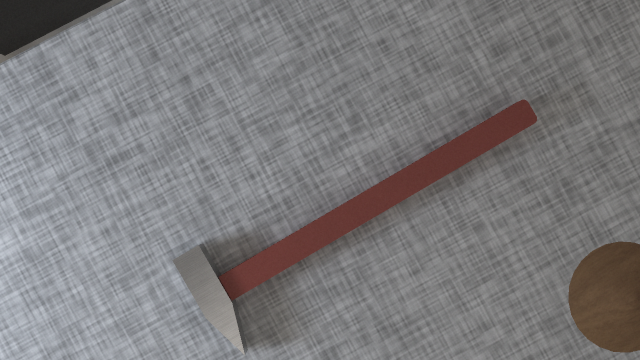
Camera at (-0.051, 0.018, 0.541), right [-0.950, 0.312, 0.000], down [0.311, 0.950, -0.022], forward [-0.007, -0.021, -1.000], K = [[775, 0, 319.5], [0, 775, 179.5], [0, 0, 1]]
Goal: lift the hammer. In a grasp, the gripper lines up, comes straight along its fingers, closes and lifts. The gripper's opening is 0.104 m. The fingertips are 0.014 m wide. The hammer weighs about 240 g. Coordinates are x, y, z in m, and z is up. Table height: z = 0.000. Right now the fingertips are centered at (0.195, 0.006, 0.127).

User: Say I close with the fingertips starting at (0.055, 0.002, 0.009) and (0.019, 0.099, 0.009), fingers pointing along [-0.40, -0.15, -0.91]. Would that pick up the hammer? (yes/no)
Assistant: yes

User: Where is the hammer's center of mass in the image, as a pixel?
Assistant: (239, 276)
